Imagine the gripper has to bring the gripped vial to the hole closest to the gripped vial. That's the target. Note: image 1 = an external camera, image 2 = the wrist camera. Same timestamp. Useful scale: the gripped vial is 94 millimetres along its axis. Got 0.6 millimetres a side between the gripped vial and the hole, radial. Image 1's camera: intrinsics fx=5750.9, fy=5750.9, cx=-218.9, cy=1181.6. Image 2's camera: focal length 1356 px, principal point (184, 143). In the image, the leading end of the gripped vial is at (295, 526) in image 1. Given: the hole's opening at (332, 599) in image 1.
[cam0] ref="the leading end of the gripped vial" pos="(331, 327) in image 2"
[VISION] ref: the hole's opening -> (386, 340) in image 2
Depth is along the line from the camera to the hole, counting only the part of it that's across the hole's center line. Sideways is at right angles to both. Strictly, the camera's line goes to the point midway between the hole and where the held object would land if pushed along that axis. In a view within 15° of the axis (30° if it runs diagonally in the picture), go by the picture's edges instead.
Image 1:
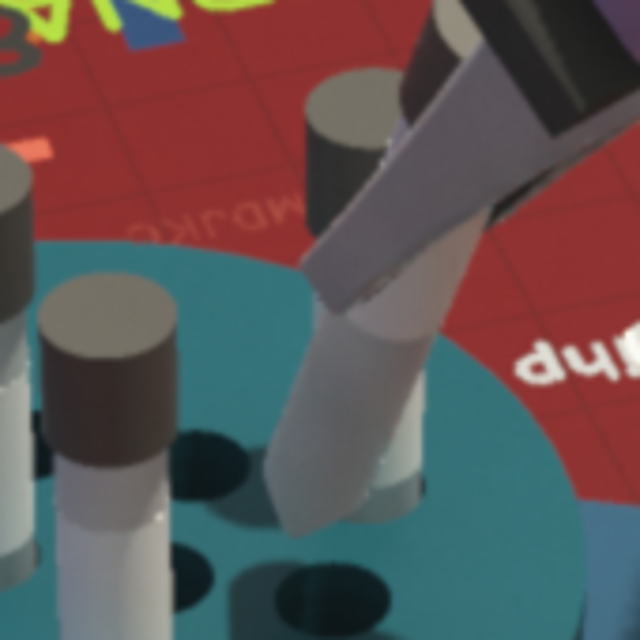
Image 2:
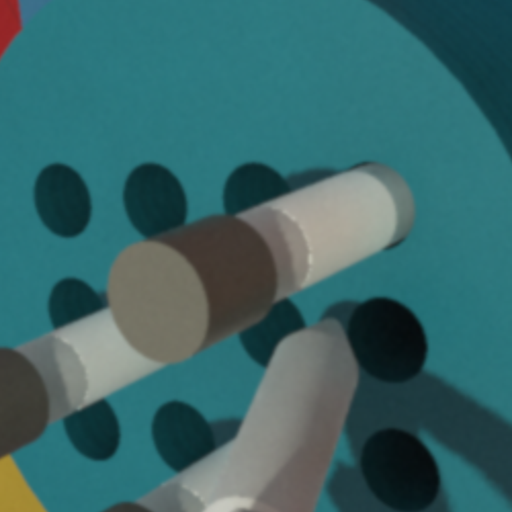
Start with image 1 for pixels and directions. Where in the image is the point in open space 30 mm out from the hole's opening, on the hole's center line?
(334, 387)
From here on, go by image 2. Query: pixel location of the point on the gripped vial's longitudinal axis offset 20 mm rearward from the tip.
(300, 406)
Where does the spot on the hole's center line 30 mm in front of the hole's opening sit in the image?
(278, 407)
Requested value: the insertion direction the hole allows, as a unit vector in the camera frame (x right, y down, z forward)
[0.59, -0.17, 0.79]
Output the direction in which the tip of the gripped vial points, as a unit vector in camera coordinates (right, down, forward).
[0.30, -0.41, 0.86]
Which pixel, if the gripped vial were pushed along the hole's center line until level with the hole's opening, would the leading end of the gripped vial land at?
(354, 314)
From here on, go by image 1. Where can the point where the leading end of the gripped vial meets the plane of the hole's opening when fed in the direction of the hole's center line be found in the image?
(295, 573)
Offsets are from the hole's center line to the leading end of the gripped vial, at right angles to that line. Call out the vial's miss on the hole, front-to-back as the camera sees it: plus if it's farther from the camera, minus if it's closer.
+4.5 mm
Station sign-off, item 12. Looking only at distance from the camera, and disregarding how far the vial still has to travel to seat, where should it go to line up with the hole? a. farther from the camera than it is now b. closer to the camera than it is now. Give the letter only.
b
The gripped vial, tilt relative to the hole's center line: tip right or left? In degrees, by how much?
left, 12 degrees
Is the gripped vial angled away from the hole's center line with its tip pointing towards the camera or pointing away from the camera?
away
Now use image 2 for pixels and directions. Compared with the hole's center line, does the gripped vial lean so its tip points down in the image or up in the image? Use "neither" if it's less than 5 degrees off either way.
up
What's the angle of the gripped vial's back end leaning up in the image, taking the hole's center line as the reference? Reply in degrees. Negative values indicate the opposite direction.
-21
